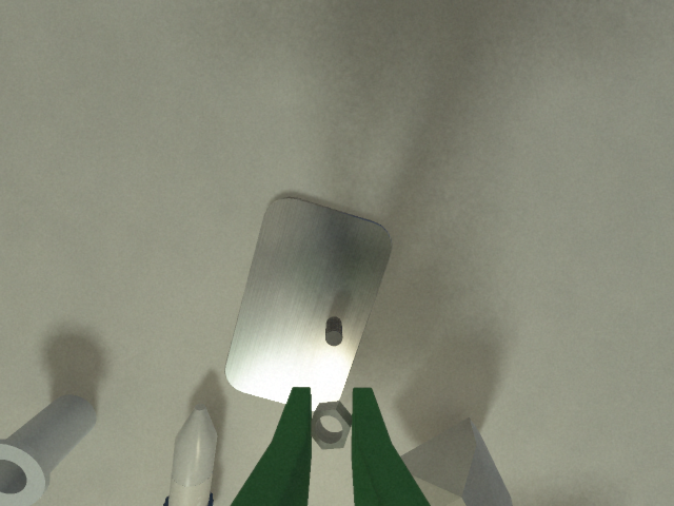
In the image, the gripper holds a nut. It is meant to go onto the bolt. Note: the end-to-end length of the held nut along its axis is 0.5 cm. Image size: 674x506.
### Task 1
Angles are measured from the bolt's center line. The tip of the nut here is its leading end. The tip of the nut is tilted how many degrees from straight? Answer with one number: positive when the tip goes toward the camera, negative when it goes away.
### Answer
-11°

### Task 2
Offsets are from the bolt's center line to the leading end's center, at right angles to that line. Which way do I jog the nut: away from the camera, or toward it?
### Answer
toward

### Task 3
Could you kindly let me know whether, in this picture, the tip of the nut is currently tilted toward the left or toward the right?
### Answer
The tip is tilted toward the right.

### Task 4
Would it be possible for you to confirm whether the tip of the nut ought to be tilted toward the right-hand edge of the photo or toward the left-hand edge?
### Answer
It ought to be tilted toward the left-hand edge.
